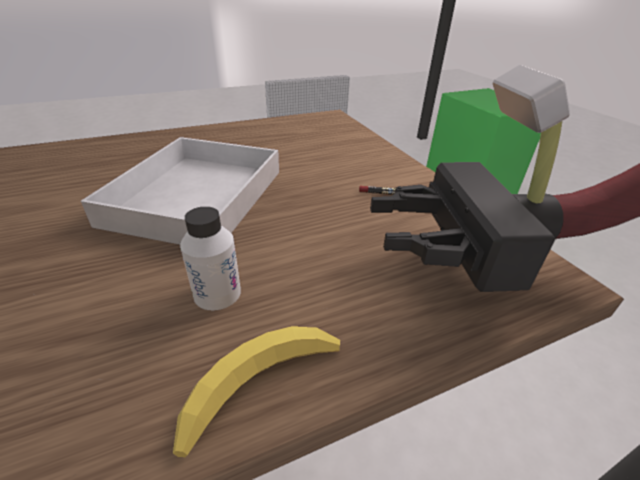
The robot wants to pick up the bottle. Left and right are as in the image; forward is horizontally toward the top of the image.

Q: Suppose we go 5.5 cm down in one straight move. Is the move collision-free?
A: No.
